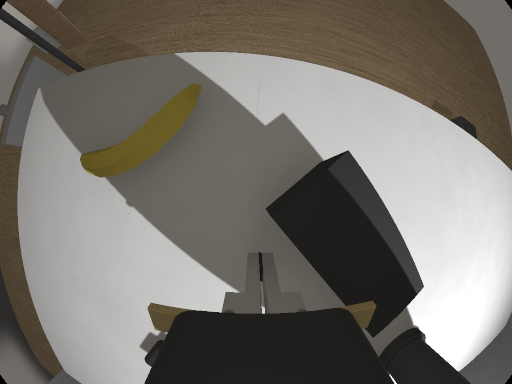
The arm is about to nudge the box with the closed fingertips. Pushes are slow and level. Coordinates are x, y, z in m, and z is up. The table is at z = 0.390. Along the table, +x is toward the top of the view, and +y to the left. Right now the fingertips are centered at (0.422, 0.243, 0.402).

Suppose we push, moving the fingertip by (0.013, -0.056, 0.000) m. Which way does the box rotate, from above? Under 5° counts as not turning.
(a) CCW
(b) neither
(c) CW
c

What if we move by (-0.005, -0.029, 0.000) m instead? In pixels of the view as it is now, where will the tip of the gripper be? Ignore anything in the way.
(292, 262)

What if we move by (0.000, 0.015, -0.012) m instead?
(243, 253)
